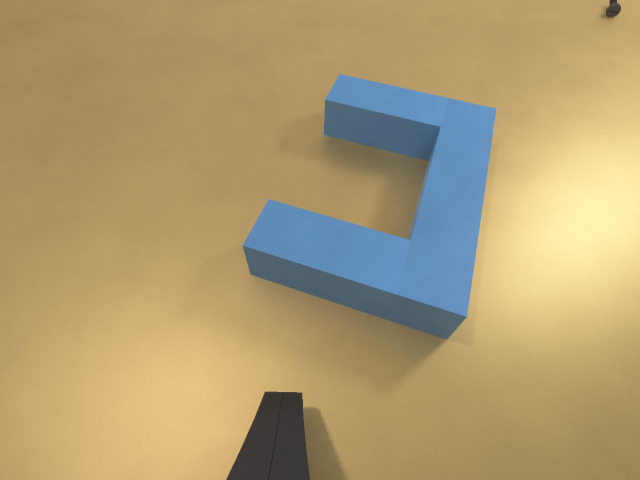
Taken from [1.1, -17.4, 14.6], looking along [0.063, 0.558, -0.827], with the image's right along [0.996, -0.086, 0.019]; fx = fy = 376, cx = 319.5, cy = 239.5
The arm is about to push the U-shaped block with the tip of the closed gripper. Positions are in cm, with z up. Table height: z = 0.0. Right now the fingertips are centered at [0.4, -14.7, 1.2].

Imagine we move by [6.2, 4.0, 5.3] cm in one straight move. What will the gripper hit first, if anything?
Nothing
